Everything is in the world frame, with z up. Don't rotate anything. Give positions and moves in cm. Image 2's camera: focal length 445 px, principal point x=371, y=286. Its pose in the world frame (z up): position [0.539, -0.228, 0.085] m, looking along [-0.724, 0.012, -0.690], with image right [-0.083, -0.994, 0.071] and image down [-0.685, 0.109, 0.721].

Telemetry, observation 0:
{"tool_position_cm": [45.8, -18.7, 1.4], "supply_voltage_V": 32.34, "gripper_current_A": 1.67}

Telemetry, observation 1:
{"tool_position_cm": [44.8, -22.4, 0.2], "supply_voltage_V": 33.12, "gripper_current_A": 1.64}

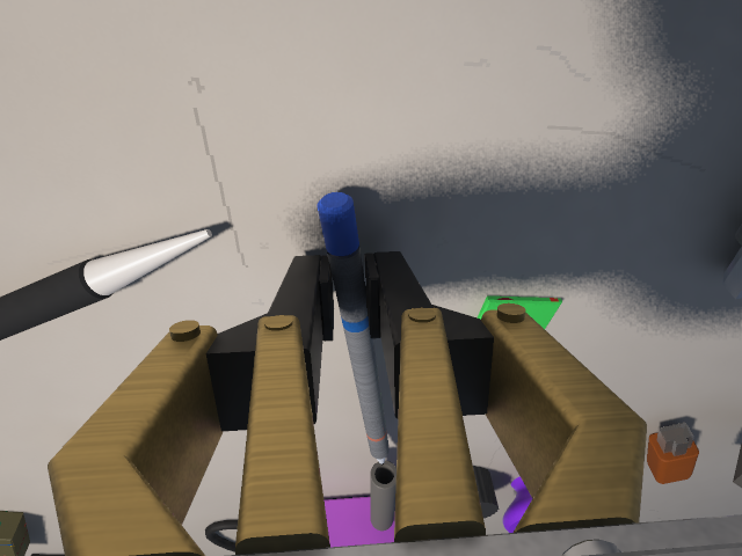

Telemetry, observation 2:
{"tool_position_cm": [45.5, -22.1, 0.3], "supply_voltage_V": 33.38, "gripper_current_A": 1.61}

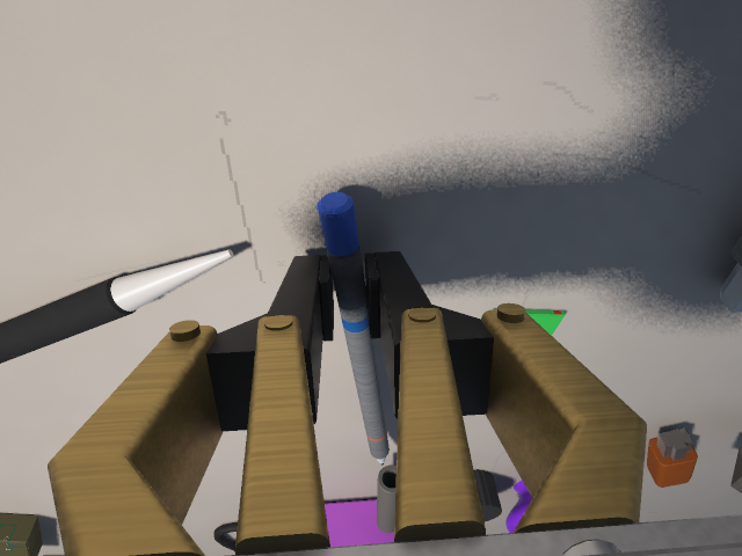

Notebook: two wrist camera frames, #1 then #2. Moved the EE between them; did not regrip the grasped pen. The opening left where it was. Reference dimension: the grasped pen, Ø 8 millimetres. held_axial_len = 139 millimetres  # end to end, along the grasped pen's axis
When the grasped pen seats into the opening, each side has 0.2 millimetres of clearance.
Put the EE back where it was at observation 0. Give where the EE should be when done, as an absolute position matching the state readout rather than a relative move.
[45.8, -18.7, 1.4]

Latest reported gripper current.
1.61 A
